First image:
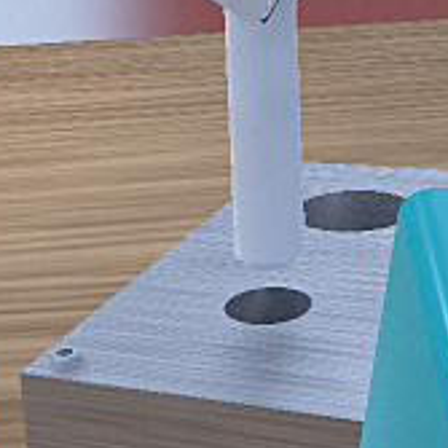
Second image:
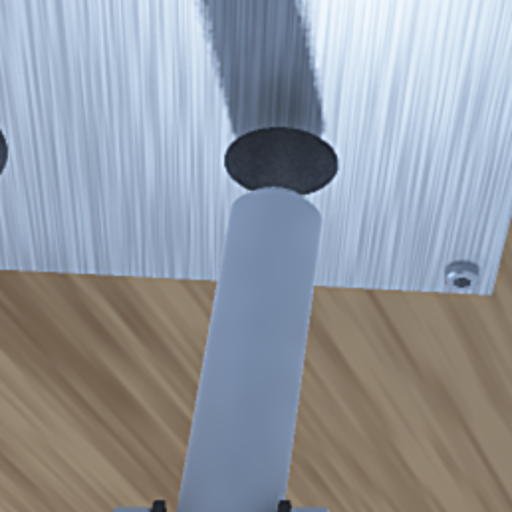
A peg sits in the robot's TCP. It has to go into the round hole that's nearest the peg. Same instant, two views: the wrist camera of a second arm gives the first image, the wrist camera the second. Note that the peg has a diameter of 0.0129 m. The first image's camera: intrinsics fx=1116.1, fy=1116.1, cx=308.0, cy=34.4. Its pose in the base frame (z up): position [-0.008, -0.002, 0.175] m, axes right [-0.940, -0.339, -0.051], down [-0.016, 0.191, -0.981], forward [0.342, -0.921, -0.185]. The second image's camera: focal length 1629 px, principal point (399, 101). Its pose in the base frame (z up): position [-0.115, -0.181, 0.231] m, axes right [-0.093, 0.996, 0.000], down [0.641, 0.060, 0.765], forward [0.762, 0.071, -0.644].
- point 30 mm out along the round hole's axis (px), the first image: (258, 150)
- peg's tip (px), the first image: (270, 263)
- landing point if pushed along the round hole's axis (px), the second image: (280, 159)
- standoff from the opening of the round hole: 8.3 mm
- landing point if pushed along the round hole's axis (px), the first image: (273, 305)
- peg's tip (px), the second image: (277, 206)

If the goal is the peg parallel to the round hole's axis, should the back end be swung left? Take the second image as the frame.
no
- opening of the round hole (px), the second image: (281, 163)
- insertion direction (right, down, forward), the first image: [0.05, 0.98, 0.19]
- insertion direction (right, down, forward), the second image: [0.00, -0.77, 0.64]

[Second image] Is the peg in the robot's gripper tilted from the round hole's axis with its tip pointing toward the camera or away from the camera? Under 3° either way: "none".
none
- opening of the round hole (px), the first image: (268, 305)
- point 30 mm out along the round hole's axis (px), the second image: (270, 343)
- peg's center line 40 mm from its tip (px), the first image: (261, 48)
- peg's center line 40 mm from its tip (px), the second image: (237, 467)

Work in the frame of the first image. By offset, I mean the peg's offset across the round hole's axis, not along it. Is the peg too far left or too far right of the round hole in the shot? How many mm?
Right, 0.9 mm

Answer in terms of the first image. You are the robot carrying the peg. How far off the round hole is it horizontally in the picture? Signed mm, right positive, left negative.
+0.9 mm
